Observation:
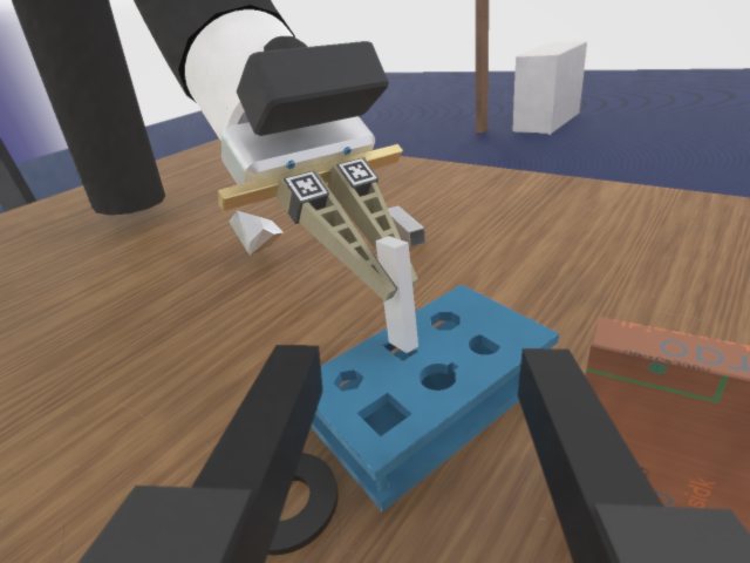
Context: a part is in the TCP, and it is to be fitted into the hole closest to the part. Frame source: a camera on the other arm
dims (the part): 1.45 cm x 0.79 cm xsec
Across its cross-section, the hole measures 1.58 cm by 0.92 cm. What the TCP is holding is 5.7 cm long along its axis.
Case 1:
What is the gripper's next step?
Tilt the part's top 6 degrees toward the camera, pivoting on its tip. Shift the part 2.1 mm left and 1.6 mm toward the camera. Then slide it straight in.
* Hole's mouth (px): x=399, y=348
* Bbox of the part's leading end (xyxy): [388, 335, 418, 353]
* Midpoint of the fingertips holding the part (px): x=401, y=290
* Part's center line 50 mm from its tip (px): x=393, y=256
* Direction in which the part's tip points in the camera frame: [0.11, 0.88, 0.45]
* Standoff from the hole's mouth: 1.2 mm
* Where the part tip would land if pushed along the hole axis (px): x=403, y=346
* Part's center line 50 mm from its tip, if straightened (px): x=393, y=261
